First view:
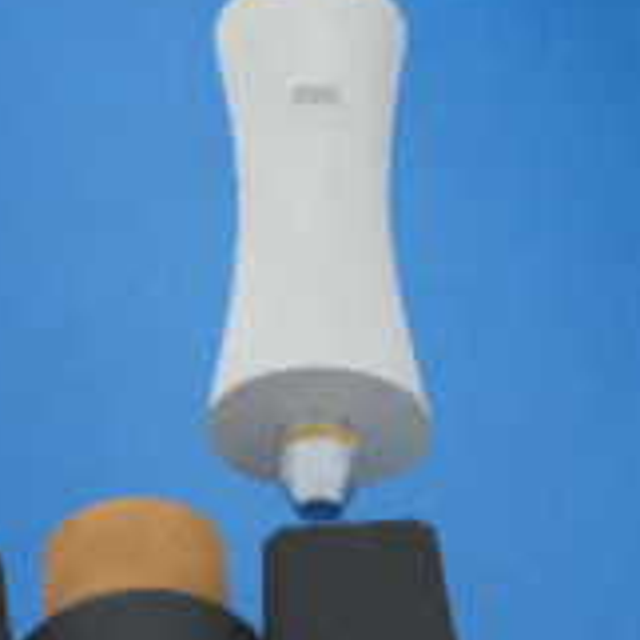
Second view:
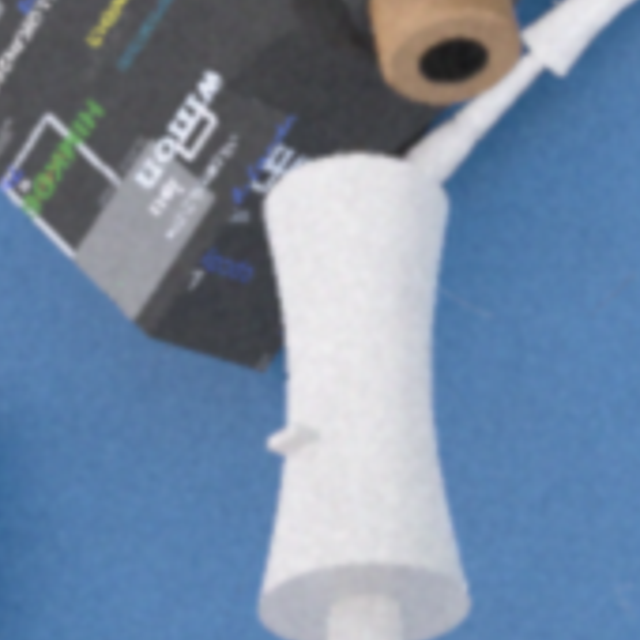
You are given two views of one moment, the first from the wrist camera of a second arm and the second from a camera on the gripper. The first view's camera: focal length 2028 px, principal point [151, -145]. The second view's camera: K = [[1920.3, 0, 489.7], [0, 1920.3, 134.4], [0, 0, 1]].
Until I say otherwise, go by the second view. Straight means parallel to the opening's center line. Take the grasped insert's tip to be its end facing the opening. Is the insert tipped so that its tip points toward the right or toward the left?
Its tip points toward the right.
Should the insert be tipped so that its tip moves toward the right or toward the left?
Its tip should move toward the left.
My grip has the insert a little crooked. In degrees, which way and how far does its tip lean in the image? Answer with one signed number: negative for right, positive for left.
-7°
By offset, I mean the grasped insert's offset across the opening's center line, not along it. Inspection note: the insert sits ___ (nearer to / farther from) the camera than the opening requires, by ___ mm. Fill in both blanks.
Farther from, 5.9 mm
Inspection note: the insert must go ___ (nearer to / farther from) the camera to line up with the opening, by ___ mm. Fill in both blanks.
Nearer to, 5.9 mm
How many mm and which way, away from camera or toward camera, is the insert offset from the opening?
5.9 mm away from the camera.
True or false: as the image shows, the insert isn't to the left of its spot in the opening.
False
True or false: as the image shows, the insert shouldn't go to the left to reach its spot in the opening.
True
